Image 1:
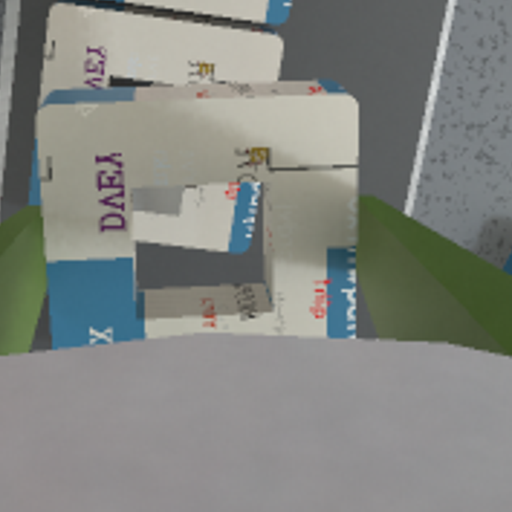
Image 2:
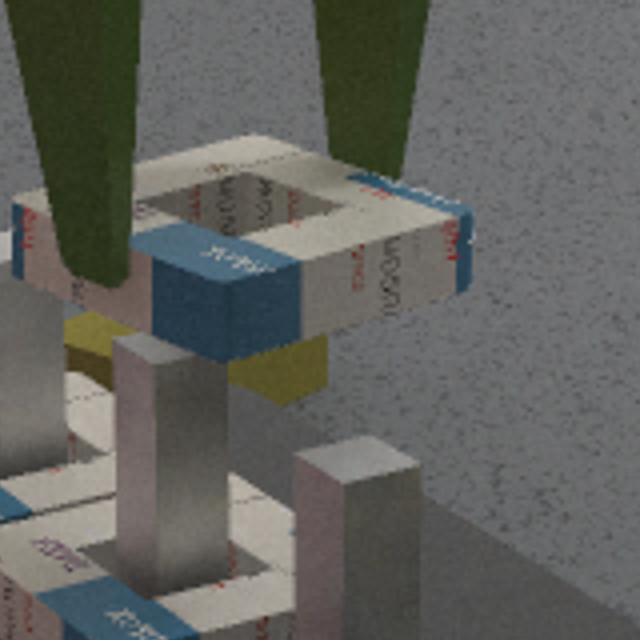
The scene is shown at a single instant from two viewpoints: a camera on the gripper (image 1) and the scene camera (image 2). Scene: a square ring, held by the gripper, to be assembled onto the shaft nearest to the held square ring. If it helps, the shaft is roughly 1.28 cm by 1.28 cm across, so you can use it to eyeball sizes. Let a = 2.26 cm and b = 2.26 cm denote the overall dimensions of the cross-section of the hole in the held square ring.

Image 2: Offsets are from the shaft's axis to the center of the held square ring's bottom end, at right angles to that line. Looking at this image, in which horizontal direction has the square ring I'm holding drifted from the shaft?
To the right.
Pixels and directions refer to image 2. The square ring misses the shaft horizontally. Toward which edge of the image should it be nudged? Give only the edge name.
left
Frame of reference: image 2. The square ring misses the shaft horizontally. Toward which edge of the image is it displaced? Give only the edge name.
right
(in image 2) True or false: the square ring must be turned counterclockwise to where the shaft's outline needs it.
False
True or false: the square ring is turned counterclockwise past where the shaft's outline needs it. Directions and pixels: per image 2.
True
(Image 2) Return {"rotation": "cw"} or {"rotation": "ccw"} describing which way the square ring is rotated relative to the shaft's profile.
{"rotation": "ccw"}
